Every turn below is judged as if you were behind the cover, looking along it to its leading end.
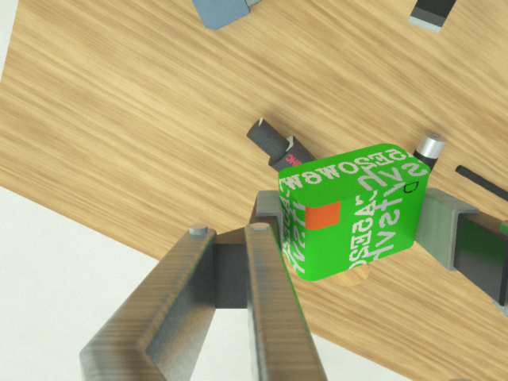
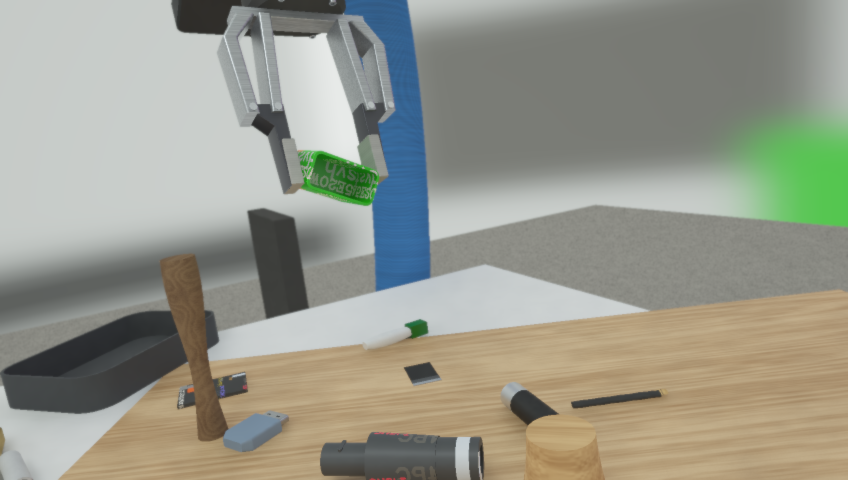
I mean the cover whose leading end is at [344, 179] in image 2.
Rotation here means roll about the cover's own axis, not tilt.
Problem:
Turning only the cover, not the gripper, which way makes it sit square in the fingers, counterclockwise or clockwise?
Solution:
Clockwise
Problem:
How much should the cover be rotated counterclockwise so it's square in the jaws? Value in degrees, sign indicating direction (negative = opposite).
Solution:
-22
